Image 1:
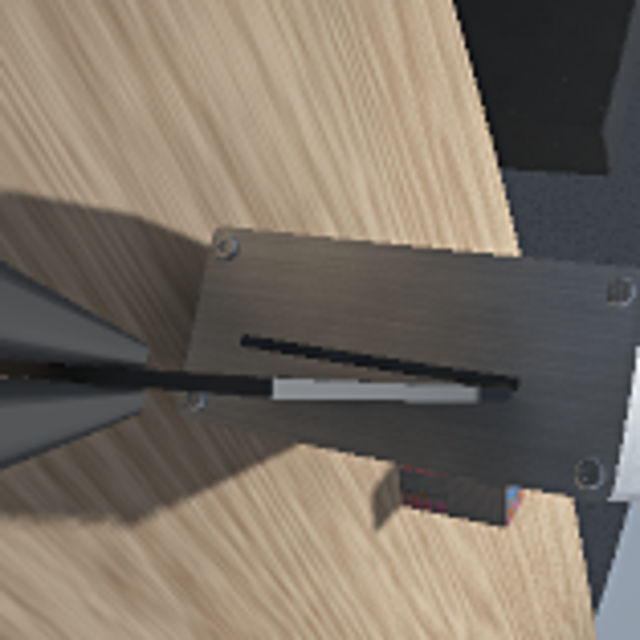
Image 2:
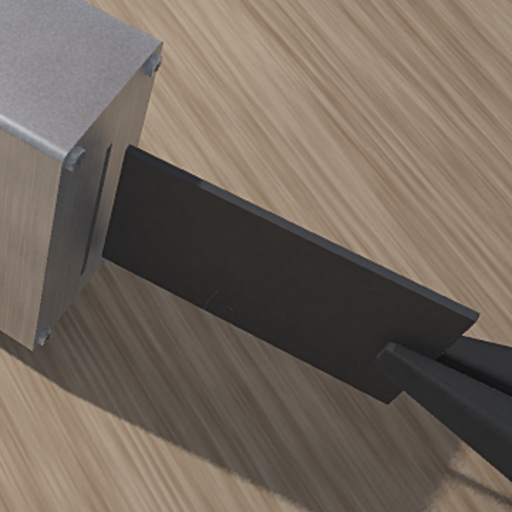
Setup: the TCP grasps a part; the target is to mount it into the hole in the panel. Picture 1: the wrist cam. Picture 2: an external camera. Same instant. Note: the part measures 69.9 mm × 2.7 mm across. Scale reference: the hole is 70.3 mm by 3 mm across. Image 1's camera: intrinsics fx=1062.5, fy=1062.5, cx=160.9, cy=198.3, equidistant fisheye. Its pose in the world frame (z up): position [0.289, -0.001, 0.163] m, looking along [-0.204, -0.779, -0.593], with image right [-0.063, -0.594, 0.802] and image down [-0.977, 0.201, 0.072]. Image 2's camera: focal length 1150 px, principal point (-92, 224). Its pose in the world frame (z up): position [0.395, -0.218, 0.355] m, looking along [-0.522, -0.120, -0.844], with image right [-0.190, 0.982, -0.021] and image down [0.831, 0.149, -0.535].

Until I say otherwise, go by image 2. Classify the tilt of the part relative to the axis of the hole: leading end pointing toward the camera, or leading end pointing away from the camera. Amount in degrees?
Toward, 4°
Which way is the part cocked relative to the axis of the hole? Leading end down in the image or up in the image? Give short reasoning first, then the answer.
Leading end at (114, 205)
50 mm back along its center line: (268, 282)
If it were straight, that would be at (263, 292)
The difference has a component of 10.8 px up in the image
At about 3.49 px/mm, that's 10.8 / 3.49 = 3.1 mm
Its rear end leans asin(3.1 / 50) = 4° that way, so its leading end points down in the image
Final answer: Down
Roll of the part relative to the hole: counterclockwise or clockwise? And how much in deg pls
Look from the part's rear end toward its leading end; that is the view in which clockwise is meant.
Counterclockwise, 6°
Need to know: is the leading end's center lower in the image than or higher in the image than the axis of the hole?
Higher
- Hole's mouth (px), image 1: (371, 362)
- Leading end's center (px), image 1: (363, 387)
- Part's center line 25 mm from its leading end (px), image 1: (309, 385)
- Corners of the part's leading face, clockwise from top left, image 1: (234, 374), (510, 387), (509, 400), (233, 385)
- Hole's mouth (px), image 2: (95, 214)
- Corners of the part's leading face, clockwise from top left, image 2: (129, 144), (105, 249), (101, 256), (124, 151)
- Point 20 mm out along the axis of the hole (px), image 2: (152, 248)
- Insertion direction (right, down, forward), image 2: [-0.79, -0.50, 0.34]
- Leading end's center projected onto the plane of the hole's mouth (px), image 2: (106, 200)
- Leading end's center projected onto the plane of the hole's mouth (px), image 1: (367, 388)
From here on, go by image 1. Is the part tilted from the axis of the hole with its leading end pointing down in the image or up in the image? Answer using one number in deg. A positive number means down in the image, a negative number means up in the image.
-5
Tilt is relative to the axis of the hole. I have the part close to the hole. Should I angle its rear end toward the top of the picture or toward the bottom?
Top
